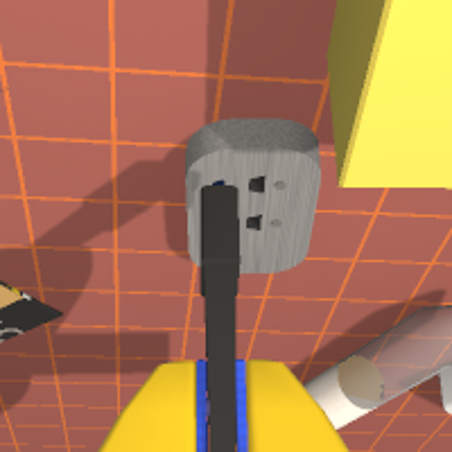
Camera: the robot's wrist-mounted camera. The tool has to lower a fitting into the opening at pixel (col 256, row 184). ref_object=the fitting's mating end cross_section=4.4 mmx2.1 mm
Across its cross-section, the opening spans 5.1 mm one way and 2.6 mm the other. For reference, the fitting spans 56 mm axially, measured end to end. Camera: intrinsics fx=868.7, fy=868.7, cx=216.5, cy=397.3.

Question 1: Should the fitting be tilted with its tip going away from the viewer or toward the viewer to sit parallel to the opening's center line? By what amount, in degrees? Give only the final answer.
Toward, 5°
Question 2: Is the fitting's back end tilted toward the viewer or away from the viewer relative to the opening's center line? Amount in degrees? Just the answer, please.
Toward, 5°
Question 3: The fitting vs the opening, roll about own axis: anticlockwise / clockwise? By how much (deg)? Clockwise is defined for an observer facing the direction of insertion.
Unclear from this view: probably between 23° clockwise and 11° anticlockwise. A closer look or another angle would help.
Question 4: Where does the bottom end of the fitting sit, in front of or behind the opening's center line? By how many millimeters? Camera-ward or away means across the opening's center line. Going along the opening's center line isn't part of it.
In front, 6.6 mm
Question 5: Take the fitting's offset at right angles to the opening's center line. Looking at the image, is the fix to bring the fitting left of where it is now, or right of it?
The fix is to bring it right.
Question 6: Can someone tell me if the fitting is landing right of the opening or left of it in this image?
It's landing left of it.
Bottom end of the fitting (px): [218, 186]
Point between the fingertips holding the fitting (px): [220, 366]
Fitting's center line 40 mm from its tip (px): [221, 397]
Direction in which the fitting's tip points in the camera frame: [-0.01, -0.88, 0.47]
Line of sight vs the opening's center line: 53°
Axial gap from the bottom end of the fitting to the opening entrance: 5.1 mm
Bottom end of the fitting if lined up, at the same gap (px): [257, 208]
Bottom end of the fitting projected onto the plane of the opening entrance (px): [217, 162]
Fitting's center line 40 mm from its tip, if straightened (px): [222, 406]
